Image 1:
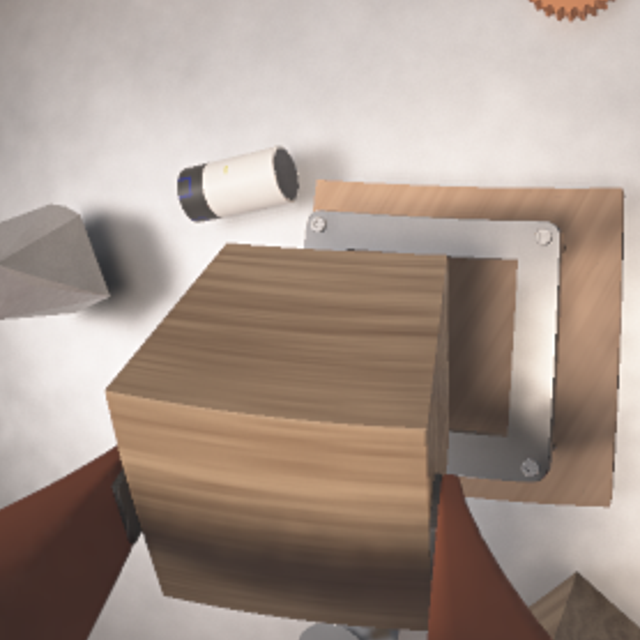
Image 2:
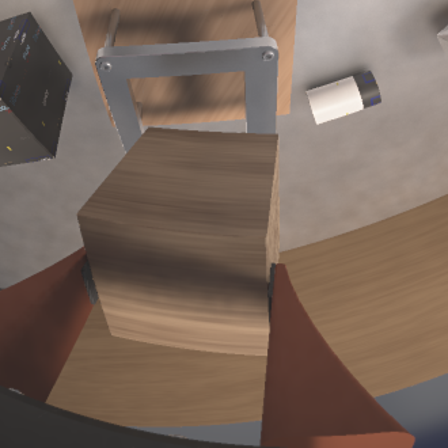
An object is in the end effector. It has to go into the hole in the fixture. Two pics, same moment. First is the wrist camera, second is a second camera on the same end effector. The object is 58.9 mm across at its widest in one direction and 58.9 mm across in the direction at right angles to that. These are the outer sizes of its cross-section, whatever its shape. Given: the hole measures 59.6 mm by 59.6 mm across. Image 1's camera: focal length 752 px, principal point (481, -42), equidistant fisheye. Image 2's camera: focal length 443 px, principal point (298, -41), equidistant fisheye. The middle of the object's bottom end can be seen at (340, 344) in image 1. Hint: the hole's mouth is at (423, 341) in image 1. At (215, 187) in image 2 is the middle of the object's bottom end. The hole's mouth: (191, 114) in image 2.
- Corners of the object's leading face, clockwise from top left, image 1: (227, 241), (447, 253), (449, 432), (249, 417)
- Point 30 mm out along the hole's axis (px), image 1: (393, 343)
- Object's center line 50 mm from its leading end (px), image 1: (301, 455)
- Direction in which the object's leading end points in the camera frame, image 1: [0.00, -0.03, 1.00]
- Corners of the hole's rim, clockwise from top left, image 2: (125, 78), (245, 70), (247, 141), (146, 148)
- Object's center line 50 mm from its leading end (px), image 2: (192, 252)
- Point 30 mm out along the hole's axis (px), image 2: (193, 159)
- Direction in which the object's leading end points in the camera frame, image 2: [0.00, -0.03, 1.00]
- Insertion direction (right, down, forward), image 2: [-0.21, -0.50, 0.84]
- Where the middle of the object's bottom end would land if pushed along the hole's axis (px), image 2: (208, 111)
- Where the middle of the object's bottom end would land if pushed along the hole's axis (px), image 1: (395, 342)

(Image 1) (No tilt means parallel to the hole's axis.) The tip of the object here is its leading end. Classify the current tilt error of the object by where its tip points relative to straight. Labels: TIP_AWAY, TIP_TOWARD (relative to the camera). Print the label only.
TIP_AWAY

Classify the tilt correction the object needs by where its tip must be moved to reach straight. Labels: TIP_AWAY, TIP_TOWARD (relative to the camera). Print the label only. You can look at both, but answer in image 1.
TIP_TOWARD

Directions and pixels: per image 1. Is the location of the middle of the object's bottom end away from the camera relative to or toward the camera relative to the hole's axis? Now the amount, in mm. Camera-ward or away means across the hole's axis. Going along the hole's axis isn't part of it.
Away, 9 mm

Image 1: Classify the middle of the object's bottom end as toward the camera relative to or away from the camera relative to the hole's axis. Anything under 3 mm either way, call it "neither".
Away

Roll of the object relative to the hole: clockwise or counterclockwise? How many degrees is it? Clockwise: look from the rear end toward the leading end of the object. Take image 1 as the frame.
0°

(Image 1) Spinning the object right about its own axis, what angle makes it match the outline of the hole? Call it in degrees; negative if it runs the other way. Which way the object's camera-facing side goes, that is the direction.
0

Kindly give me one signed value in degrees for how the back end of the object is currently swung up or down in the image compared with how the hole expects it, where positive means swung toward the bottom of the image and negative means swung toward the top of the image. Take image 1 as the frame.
+30°

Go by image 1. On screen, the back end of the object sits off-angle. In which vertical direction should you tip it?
Up

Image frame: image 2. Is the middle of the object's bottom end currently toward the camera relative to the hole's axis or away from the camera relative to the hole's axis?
Toward

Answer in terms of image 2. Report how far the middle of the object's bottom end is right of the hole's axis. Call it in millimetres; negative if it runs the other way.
9
